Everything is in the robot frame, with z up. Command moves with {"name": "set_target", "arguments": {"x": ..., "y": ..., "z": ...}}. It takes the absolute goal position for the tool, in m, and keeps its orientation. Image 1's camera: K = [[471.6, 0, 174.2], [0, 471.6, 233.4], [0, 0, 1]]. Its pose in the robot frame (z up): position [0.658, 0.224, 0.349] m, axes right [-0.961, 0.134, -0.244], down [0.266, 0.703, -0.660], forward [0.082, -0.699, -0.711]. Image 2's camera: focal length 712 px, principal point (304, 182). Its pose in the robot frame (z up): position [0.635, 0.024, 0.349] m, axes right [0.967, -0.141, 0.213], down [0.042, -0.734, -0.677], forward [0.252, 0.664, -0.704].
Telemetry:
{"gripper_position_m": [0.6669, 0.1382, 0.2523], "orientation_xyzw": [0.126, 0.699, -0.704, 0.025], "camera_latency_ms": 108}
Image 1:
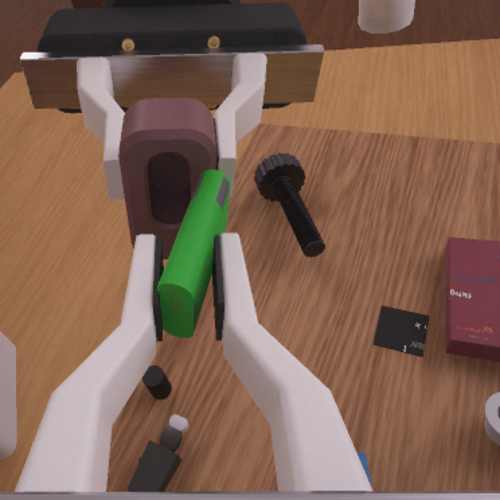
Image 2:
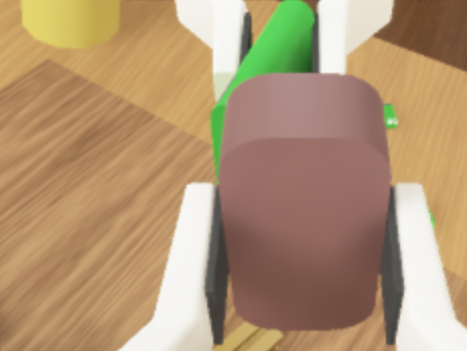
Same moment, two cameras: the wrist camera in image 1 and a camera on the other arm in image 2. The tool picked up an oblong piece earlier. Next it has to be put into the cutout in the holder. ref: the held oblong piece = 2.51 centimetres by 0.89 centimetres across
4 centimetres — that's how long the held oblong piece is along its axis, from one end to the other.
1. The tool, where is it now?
[0.6669, 0.1382, 0.2523]
